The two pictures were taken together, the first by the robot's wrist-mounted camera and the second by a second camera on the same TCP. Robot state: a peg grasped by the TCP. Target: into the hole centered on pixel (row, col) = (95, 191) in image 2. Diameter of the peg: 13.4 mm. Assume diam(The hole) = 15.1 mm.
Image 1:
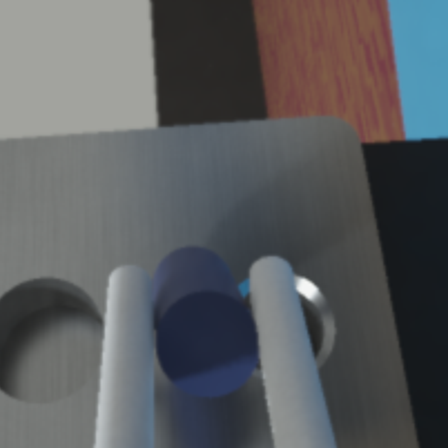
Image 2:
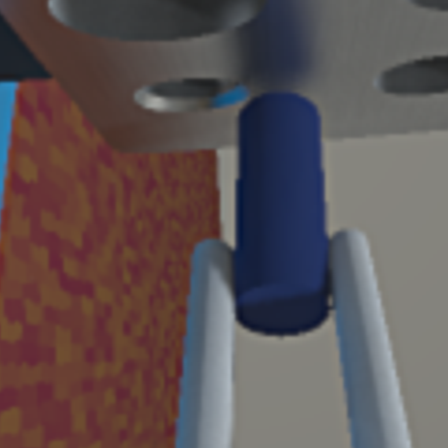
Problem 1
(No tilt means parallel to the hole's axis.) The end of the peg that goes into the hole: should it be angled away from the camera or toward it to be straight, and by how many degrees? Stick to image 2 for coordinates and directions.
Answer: Toward the camera, 30.2°
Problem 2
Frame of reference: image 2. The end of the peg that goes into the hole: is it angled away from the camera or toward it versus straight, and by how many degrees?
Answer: Away from the camera, 30.2°
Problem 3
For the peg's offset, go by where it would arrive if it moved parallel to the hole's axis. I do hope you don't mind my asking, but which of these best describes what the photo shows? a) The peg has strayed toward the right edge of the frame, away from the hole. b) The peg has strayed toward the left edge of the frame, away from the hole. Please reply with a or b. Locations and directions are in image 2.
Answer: a
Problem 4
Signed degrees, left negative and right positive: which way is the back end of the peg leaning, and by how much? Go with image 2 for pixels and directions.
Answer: -3.6°
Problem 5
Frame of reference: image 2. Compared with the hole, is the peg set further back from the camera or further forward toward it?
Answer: Further back
